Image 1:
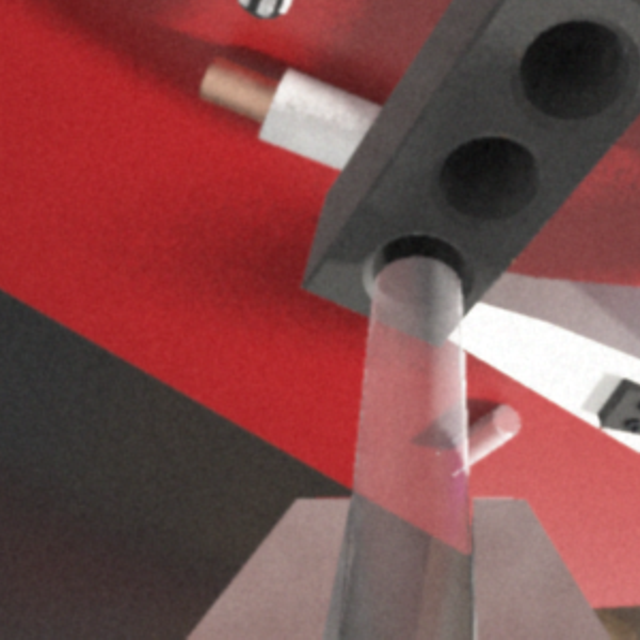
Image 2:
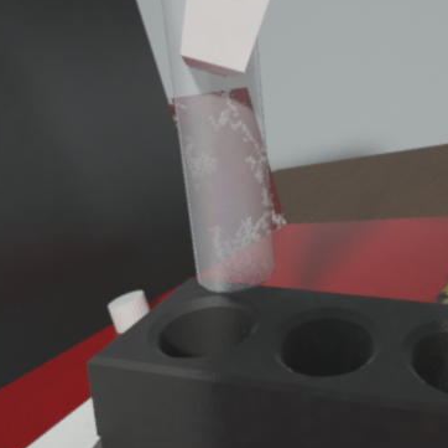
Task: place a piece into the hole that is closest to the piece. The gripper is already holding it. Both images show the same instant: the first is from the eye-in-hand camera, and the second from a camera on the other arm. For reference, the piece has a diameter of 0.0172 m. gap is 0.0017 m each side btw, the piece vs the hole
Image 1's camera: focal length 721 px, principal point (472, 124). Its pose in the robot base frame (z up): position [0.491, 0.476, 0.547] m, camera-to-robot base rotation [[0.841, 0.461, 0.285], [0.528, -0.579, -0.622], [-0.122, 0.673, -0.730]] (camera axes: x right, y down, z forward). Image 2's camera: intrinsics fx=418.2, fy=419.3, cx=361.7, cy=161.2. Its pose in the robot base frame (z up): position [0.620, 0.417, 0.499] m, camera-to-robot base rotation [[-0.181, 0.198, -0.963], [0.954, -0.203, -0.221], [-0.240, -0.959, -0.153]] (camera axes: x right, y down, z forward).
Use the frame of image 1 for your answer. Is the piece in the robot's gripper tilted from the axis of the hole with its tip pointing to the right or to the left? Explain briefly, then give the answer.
Tip at (417, 286)
50 mm back along its center line: (409, 547)
If it were straight, that would be at (399, 538)
The difference has a component of 10.6 px to the right
At about 7.21 px/mm, that's 10.6 / 7.21 = 1.5 mm
Its rear end leans asin(1.5 / 50) = 2° that way, so its tip points to the left
Answer: Left
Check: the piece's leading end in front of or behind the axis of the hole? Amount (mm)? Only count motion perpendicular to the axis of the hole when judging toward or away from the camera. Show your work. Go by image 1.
Image 1: tip at (417, 286), hole at (418, 277)
Image 2: tip at (238, 274), hole at (206, 323)
Let g be the gap along the axis, d the offset away from image 1's camera, and s the offset to the right in image 1
s ≈ -0.1 mm
In image 1 it looks 1.7 mm out along the axis: 0.67 g + 0.74 d = 1.7
In image 2 it looks 7.5 mm across the axis (right is positive): -1.0 d - 0.09 s = 7.5
Solving: g = 10.8 mm, d = -7.5 mm
Answer: In front, 7.5 mm
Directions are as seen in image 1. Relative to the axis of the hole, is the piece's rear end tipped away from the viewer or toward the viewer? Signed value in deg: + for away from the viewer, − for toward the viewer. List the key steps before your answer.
If it were straight, the piece would be seen about 43° from end-on
It's seen about 46° from end-on
Its rear end leans 46 - 43 = 3° away from the viewer, so its tip points toward the viewer
Answer: +3
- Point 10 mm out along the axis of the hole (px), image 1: (416, 310)
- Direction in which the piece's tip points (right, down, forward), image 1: [-0.04, -0.54, 0.84]
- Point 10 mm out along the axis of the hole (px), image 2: (203, 282)
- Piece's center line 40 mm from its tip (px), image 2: (219, 99)
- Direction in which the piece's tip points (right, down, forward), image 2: [0.02, 0.97, 0.24]
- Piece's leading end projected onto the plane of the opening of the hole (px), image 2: (240, 317)
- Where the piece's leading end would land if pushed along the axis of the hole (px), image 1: (420, 250)
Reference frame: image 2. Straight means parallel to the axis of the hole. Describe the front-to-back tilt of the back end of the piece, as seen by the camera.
Leaning toward the camera
